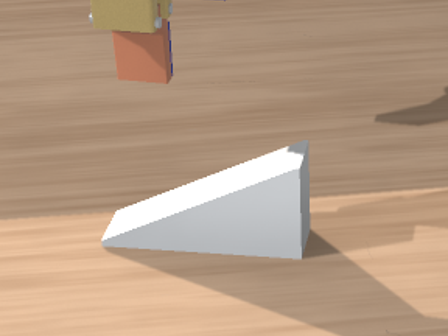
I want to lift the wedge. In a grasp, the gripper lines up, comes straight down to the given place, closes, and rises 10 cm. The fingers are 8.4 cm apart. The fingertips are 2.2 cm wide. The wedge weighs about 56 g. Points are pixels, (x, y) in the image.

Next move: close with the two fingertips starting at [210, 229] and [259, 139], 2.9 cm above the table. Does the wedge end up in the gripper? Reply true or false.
true
